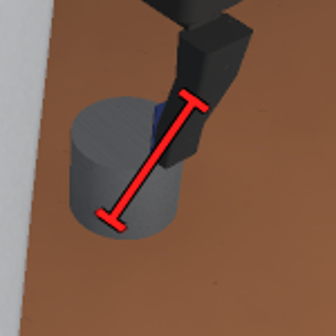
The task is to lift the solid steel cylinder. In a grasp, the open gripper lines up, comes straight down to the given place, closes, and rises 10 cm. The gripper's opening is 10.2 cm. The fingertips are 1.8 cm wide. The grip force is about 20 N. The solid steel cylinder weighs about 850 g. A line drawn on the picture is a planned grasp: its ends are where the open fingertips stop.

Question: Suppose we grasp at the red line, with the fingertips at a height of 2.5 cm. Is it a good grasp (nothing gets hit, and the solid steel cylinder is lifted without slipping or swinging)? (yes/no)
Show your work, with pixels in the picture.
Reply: Open fingertips: [110, 220] and [193, 100]
Way in: clear.
The fingers overlap it by 2.1 cm from their tips.
Width at the pads: 5.4 cm
Once gripped, the pads press on it about 5° from head-on.
Weight: about 850 g
Center of mass: [125, 167], 1.0 cm horizontally from the middle of where it's gripped
The pads can hold that.
Answer: yes
